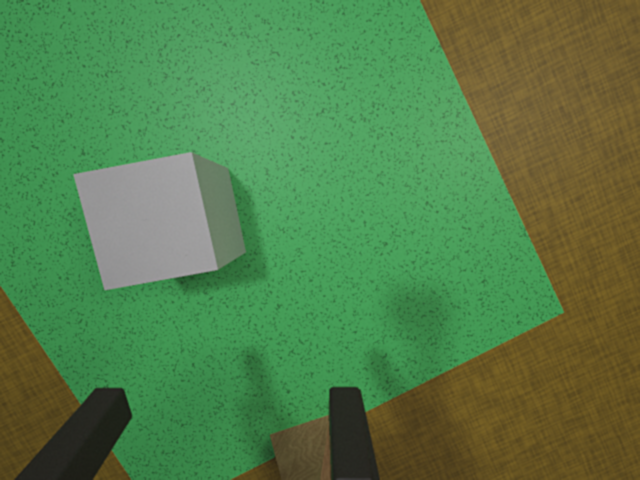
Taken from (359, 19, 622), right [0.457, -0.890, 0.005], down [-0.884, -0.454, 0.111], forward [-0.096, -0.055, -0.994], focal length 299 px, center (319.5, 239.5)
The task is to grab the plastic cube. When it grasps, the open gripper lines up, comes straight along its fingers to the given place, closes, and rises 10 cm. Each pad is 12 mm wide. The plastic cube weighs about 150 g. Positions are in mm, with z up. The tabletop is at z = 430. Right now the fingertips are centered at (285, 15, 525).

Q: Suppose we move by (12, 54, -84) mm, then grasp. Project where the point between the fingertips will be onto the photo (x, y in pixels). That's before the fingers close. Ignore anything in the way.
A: (197, 258)

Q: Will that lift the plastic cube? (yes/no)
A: yes
